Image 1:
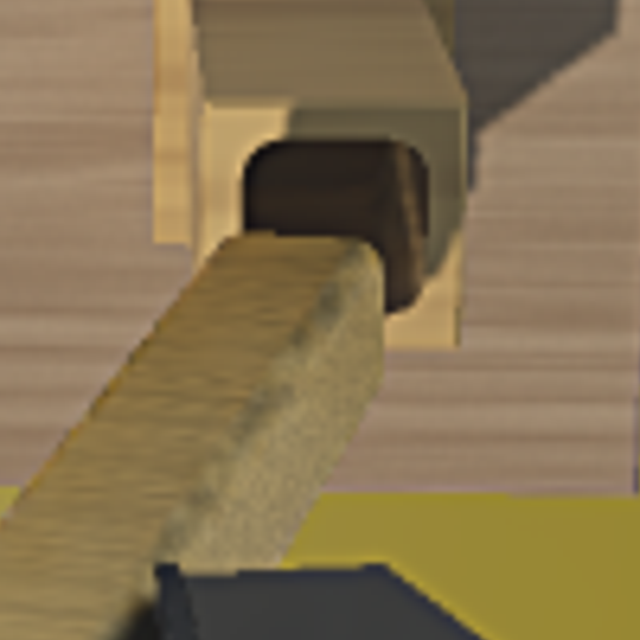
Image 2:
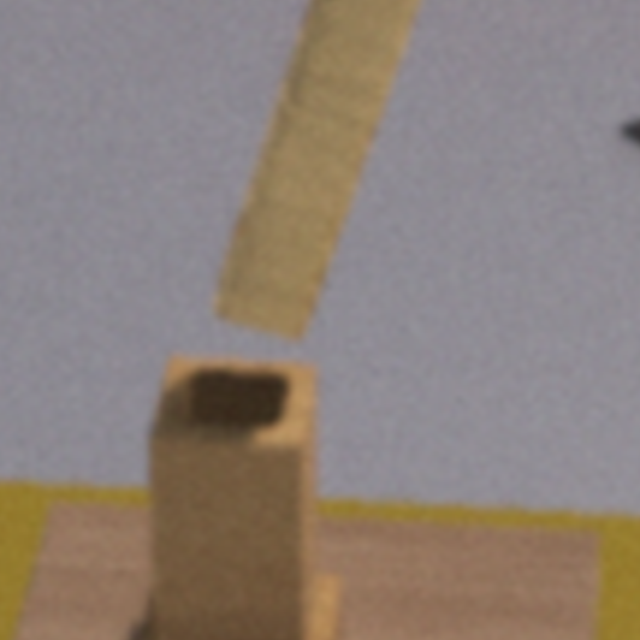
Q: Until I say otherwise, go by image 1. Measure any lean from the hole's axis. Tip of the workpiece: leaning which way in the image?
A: Right

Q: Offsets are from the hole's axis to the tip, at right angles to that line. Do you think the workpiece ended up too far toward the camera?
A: No

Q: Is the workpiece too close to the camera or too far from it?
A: Too far

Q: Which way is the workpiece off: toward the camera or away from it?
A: Away from the camera, 1.5 mm.

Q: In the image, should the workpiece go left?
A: No

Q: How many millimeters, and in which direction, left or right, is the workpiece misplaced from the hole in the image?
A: 2.7 mm, left
